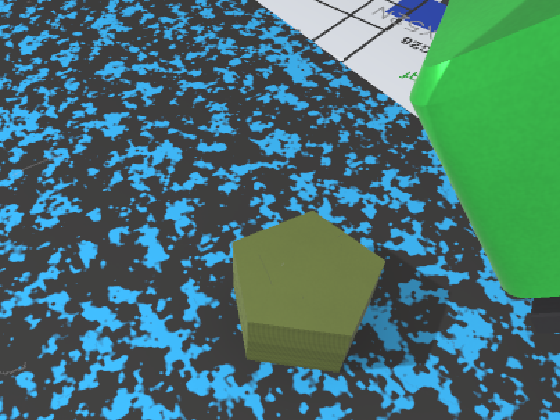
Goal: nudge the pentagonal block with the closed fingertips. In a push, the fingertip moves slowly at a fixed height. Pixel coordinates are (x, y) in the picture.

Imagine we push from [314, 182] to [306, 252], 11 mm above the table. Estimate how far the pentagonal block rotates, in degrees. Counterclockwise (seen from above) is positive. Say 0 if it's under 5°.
0
